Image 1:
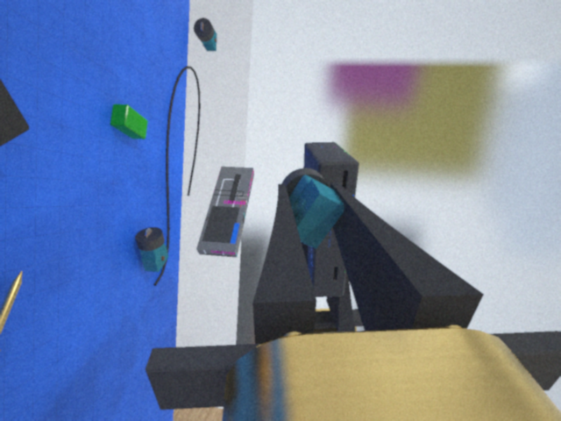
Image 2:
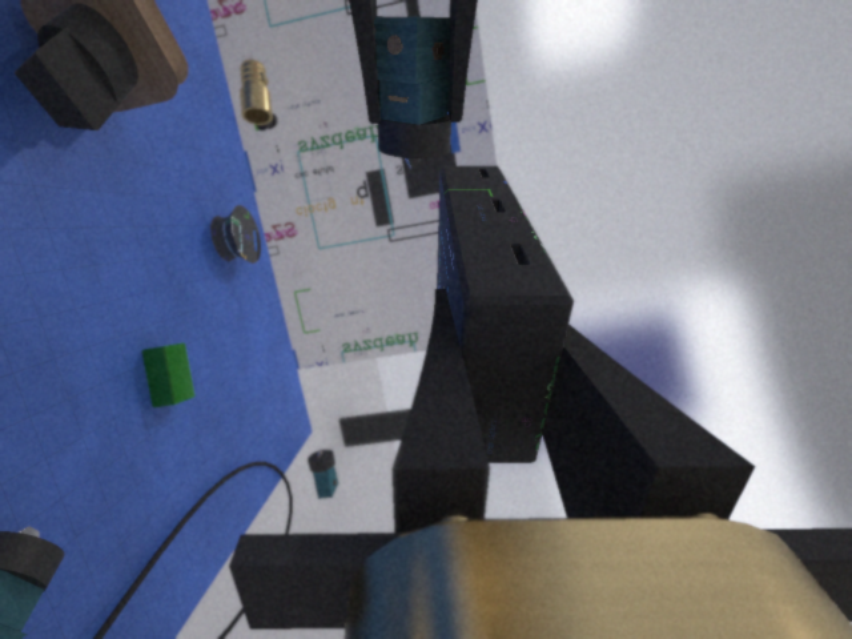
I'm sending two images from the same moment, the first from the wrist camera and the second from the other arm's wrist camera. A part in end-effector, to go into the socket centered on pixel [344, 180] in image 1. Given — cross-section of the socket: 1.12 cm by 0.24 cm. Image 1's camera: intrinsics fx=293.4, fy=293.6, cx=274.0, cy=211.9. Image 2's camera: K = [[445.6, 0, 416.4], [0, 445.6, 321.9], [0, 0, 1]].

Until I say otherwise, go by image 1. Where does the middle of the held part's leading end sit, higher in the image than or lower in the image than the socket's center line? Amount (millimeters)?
2.3 mm lower

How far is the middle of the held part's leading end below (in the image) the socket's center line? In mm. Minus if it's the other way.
2.3

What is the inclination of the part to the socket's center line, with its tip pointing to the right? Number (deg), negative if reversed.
-1

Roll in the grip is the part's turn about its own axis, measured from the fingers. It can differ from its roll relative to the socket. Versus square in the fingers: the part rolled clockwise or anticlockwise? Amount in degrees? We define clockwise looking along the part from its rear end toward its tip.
31° clockwise

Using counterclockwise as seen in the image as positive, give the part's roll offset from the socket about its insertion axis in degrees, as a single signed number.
-31

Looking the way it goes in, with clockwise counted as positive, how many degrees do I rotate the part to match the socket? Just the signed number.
-31

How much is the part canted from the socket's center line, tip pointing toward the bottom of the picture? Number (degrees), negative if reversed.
0

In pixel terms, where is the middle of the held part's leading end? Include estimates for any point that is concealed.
[301, 186]

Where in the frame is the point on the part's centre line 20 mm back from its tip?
[307, 200]

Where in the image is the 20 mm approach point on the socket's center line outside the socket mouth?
[355, 192]

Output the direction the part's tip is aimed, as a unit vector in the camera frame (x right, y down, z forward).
[-0.08, -0.43, 0.90]

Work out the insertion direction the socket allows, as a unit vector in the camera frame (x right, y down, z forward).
[-0.06, -0.43, 0.90]

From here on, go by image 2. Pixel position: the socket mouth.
[483, 172]

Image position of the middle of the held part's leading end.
[413, 166]

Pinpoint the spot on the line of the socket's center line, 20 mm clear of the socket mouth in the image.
[488, 114]

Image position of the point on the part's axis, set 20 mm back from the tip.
[414, 106]

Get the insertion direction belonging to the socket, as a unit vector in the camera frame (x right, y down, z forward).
[0.00, 0.82, 0.57]

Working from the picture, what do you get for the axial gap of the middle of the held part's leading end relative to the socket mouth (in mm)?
2.9

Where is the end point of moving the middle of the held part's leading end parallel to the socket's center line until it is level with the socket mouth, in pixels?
[413, 174]

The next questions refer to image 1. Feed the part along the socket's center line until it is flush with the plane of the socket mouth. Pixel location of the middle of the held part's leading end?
[300, 184]
